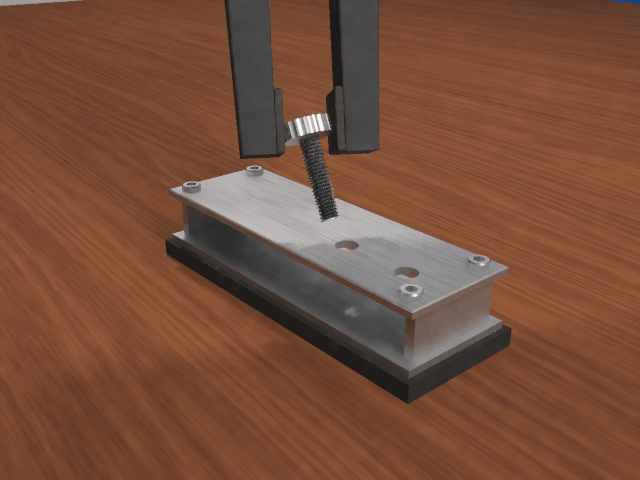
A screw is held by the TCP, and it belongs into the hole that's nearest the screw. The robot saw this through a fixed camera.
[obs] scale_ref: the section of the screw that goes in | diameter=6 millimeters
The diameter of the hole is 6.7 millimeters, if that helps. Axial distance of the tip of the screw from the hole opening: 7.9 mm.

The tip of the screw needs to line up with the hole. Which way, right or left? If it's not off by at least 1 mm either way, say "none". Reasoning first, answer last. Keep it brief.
Leading end at [330, 220], hole at [346, 245]
Gap along the axis ≈ 7.9 mm
Pushed straight in, it lands at [330, 247]
Its miss has a component of 16.3 px left
Scale that way ≈ 3.64 px/mm
Offset = 16.3 / 3.64 = 4.5 mm
=> Right
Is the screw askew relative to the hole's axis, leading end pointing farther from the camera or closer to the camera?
Closer
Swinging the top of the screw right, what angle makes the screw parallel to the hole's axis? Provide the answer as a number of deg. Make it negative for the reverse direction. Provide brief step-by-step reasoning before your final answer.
Leading end at [330, 220]
20 mm back along its center line: [311, 149]
If it were straight, that would be at [331, 149]
The difference has a component of 20.2 px left
At about 3.77 px/mm, that's 20.2 / 3.77 = 5.4 mm
Its top leans asin(5.4 / 20) = 16° that way, so its leading end points right
=> +16
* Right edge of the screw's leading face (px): [341, 217]
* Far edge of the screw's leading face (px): [332, 220]
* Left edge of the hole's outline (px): [334, 245]
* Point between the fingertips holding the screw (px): [308, 154]
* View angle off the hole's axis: 66 degrees
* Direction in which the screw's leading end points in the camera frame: [0.26, 0.97, -0.05]
